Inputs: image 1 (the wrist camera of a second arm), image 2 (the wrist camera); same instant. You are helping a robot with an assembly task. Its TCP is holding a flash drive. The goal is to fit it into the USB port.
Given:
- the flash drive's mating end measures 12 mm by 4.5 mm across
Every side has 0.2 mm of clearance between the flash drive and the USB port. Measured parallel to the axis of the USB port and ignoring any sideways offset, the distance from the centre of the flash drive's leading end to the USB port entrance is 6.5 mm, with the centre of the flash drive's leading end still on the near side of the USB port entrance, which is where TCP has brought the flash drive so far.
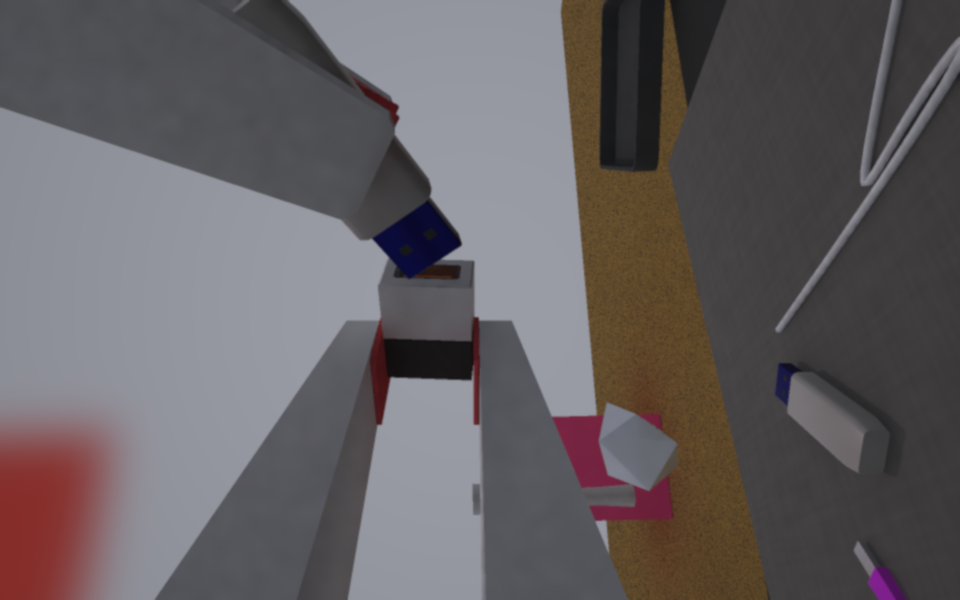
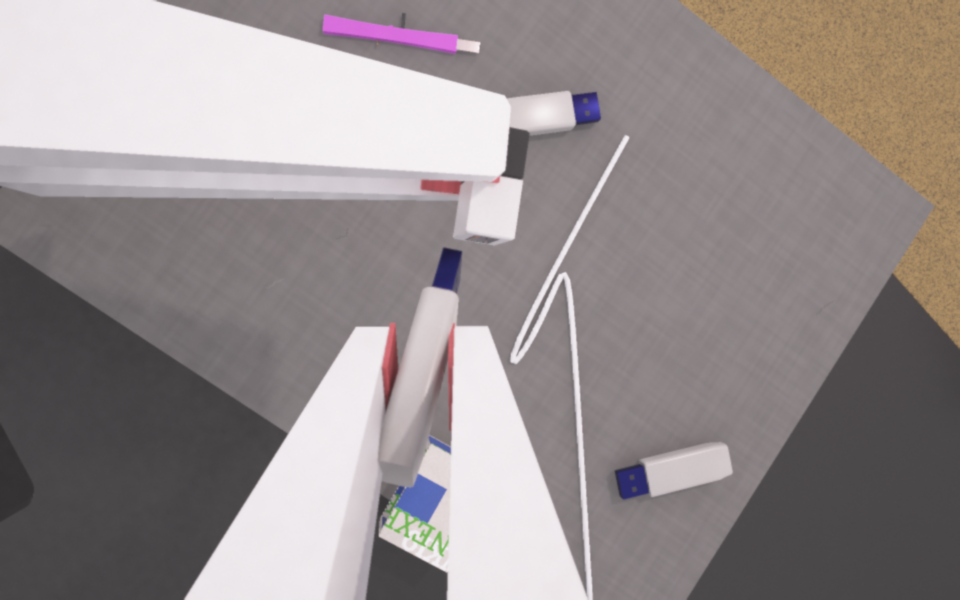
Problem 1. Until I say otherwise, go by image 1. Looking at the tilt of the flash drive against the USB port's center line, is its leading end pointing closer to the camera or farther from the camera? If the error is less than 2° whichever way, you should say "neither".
farther
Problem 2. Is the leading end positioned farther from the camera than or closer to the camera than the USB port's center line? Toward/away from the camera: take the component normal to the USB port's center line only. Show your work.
Image 1: leading end at (434, 256), USB port at (427, 271)
Image 2: leading end at (452, 264), USB port at (481, 239)
Let g be the gap along the axis, d the offset away from image 1's camera, and s the offset to the right in image 1
s ≈ 1.4 mm
In image 1 it looks 2.6 mm out along the axis: 0.86 g + 0.51 d = 2.6
In image 2 it looks -6.0 mm across the axis (right is positive): 1.0 d - 0.05 s = -6.0
Solving: g = 6.5 mm, d = -5.9 mm
Answer: closer
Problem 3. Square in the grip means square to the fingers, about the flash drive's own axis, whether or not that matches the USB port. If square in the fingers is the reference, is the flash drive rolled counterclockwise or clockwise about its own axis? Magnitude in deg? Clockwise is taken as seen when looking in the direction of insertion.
clockwise, 3°
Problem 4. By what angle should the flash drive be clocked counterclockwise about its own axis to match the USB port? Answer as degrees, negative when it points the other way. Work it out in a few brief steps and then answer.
Across its leading end, its midline runs from (408, 274) to (461, 239)
Matched to the USB port, that would run from (408, 269) to (461, 243)
So it's rolled about 13° counterclockwise
Answer: -13
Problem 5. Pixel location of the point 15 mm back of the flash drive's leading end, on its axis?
(385, 198)
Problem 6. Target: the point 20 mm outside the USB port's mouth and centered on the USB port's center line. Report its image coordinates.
(422, 176)
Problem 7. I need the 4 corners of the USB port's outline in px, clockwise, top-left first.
(398, 264), (459, 266), (457, 278), (394, 276)
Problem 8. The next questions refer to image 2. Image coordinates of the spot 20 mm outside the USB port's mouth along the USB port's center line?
(468, 325)
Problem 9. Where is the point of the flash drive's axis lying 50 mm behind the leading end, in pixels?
(395, 474)
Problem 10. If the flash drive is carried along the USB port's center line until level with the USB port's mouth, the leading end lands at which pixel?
(456, 236)
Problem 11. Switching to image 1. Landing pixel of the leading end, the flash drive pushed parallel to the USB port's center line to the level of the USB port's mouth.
(435, 286)
